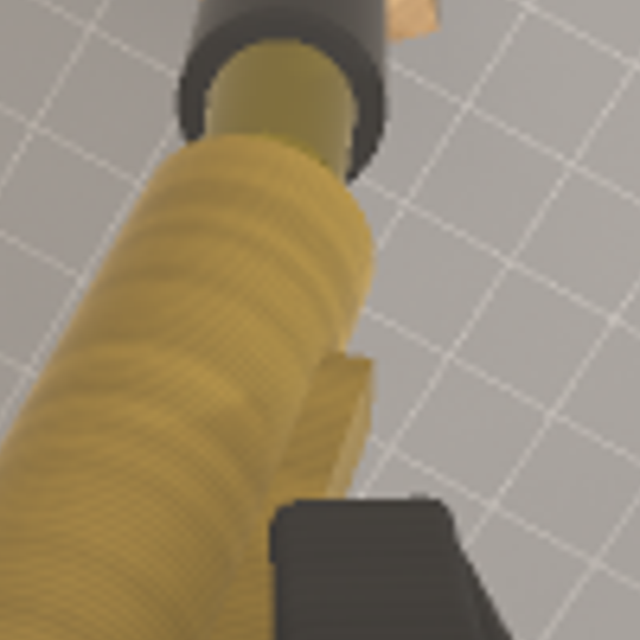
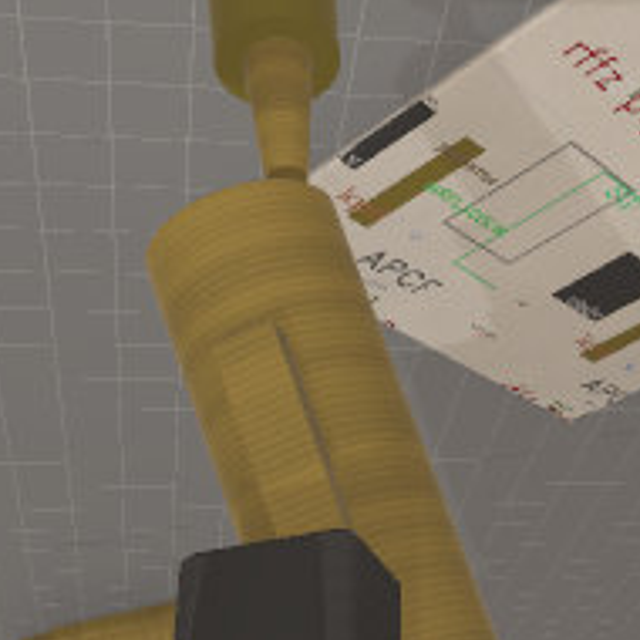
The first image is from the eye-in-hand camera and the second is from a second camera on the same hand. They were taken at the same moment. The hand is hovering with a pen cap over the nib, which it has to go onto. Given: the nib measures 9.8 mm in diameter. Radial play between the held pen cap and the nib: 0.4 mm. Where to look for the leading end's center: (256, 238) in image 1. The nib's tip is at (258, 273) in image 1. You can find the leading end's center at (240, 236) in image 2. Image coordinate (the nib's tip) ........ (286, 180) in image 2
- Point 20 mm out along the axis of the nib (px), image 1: (234, 453)
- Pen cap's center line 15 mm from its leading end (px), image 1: (175, 412)
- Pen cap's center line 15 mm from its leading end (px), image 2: (311, 435)
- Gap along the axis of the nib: 3.4 mm
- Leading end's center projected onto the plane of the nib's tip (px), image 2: (237, 194)
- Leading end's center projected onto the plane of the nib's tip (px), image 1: (260, 213)
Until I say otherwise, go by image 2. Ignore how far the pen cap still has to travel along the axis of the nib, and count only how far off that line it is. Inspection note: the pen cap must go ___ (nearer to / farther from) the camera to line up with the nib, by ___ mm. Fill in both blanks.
Nearer to, 1.3 mm
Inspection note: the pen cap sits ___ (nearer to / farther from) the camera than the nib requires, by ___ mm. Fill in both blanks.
Farther from, 1.3 mm
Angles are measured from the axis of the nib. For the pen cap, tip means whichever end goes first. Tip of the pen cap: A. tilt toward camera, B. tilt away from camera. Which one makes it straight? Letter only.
B
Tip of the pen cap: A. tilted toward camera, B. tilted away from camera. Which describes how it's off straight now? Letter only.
A
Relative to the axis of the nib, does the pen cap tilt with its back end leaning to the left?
No
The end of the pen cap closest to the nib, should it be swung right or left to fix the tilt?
It should be swung right.
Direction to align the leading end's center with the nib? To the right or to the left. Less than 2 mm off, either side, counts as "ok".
Right
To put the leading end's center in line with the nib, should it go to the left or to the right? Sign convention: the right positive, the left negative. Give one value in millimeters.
3.4
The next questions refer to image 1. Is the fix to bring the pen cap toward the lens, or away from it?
Away from the lens, 3.6 mm.
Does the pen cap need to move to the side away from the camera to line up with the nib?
Yes
